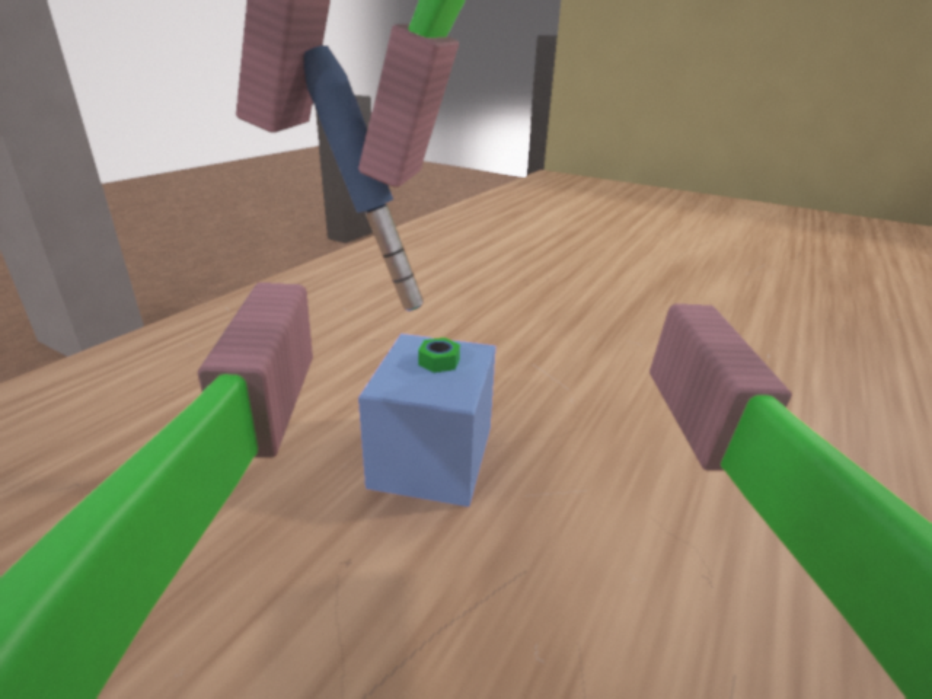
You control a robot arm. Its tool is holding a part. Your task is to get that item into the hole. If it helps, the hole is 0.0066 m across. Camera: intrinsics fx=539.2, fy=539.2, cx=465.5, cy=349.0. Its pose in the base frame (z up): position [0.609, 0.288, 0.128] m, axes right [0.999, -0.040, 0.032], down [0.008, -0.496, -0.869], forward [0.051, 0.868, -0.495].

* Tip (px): (414, 307)
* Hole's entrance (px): (439, 347)
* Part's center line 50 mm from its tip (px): (345, 128)
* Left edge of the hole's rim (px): (428, 347)
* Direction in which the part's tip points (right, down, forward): [0.32, 0.88, 0.37]

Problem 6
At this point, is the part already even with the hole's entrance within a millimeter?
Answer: No
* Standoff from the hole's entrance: 17 mm
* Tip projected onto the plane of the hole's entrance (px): (415, 357)

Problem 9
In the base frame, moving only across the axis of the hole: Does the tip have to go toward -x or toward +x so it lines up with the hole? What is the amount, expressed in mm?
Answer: +x, 7 mm

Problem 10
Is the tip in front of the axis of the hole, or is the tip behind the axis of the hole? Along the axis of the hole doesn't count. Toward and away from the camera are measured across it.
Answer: In front

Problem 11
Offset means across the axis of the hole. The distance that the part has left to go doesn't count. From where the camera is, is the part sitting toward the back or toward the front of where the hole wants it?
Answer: front

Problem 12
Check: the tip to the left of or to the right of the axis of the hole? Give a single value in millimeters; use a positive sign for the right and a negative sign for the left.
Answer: -7

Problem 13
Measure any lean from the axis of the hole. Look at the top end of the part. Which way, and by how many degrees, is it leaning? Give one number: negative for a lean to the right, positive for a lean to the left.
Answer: +20°

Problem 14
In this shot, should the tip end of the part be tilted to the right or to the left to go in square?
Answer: It should be tilted to the left.

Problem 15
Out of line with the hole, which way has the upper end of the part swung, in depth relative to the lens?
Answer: Away from the lens

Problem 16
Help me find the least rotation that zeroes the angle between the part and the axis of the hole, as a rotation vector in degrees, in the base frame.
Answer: [8, 20, 0]

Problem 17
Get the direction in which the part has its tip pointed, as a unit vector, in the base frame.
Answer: [0.34, -0.13, -0.93]
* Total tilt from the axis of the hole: 21 degrees
